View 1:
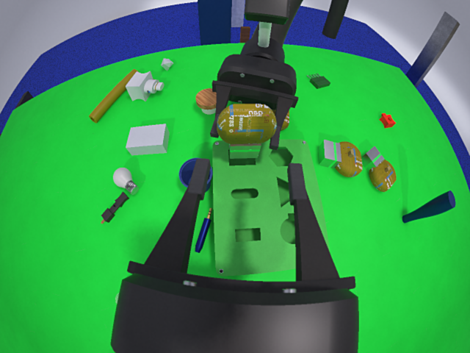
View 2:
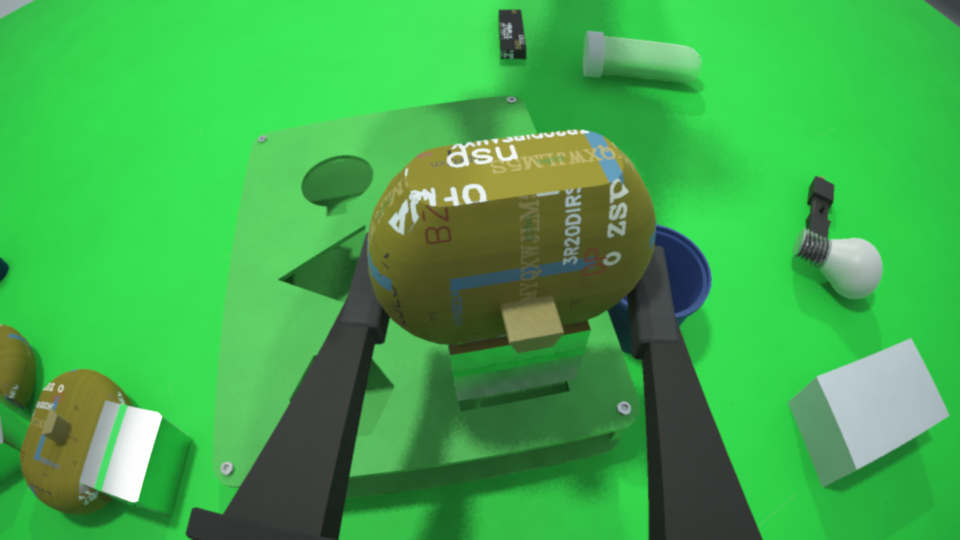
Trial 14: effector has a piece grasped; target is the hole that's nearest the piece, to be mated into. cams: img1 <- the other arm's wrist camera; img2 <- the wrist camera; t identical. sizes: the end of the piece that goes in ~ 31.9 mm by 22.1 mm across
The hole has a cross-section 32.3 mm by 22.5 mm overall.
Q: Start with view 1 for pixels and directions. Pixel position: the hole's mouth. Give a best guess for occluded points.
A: [241, 157]
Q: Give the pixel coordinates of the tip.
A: [242, 150]
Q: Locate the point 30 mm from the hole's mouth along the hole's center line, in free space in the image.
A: [243, 143]
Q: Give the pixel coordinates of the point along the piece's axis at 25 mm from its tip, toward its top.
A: [244, 138]
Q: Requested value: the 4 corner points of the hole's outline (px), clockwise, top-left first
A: [228, 149], [253, 149], [255, 164], [229, 165]
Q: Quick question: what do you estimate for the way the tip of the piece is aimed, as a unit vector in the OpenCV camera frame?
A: [-0.05, 0.42, 0.91]
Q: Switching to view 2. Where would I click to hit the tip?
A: [508, 356]
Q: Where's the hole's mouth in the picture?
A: [508, 367]
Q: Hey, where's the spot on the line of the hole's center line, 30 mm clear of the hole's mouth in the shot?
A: [511, 314]
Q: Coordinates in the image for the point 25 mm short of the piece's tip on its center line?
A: [511, 307]
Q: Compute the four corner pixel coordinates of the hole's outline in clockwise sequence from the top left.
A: [448, 343], [551, 326], [569, 391], [460, 411]
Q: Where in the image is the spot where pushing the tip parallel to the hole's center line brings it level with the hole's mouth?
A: [507, 374]
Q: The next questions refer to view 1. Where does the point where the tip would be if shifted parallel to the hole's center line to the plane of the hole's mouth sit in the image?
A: [242, 155]
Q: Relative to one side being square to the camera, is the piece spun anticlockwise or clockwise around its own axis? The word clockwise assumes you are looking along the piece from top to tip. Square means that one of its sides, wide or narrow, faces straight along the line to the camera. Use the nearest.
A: anticlockwise
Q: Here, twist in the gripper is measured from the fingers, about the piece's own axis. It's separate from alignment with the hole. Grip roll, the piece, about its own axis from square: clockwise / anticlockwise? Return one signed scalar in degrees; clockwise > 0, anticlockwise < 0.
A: -15
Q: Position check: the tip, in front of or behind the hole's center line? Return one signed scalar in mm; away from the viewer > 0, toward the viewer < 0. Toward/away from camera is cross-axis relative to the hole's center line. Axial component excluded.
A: 2.3
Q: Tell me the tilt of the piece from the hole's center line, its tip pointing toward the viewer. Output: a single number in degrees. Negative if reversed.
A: 0
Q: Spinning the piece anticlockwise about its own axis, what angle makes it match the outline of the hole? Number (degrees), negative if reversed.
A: 0
